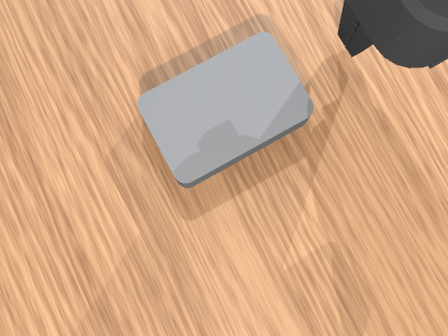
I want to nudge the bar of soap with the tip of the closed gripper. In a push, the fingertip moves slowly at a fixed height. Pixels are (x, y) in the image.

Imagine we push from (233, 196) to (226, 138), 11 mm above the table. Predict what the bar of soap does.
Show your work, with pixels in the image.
In the image, it goes mostly up.
The center of mass is at (225, 110).
The push's line passes through the center of mass.
Pushing up, through the center of mass, slides it with almost no turn.
Answer: It slides along with almost no turn.
